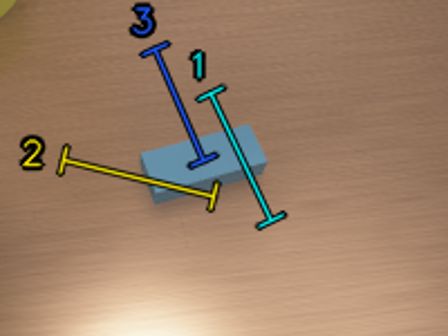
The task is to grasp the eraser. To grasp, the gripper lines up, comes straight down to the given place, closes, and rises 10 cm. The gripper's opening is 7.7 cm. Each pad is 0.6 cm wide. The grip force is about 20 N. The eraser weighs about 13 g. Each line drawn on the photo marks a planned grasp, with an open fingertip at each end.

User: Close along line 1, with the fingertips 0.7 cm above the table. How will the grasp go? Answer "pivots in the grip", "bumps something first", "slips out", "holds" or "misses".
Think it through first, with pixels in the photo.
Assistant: Open fingertips: (210, 93) and (271, 220)
Way in: clear.
The fingers overlap it by 0.6 cm from their tips.
Width at the pads: 2.2 cm
Once gripped, the pads press on it head-on.
Weight: about 13 g
Center of mass: (202, 163), 2.0 cm horizontally from the middle of where it's gripped
The pads can hold that.
Answer: holds
